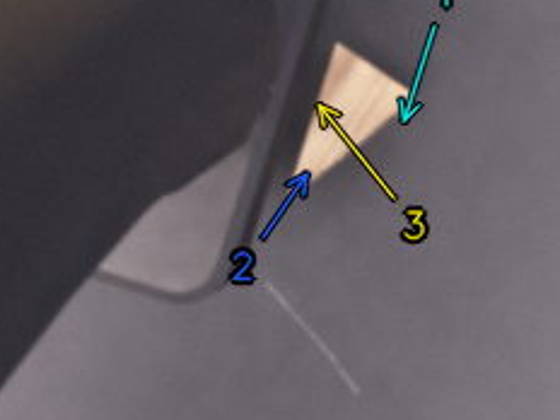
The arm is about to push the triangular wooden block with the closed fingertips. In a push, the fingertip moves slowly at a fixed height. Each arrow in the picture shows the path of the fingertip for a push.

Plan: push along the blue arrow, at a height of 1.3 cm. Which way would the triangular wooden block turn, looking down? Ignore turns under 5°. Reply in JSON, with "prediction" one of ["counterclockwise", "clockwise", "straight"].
{"prediction": "straight"}

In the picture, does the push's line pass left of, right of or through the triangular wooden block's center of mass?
Through it

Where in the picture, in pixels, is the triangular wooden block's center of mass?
[348, 113]

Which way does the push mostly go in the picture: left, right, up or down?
up

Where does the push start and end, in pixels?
From [262, 238] to [306, 174]
